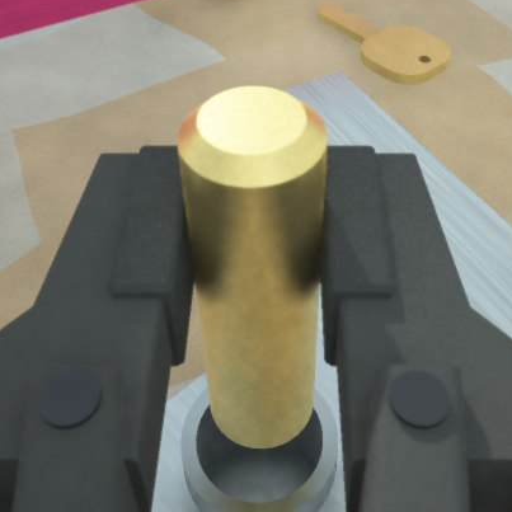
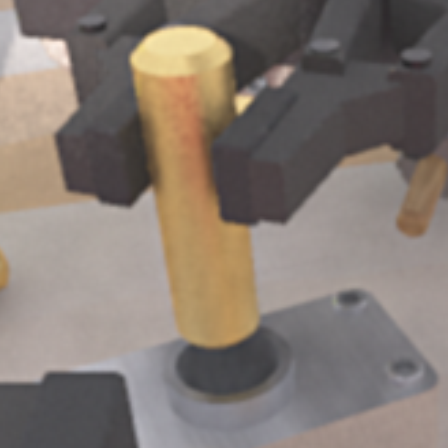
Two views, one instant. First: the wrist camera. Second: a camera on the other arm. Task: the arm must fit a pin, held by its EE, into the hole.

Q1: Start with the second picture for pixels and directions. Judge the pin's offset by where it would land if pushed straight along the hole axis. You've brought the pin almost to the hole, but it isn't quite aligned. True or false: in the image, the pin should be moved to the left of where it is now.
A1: False
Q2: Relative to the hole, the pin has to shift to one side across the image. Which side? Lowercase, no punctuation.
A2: right
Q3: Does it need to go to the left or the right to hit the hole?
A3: right
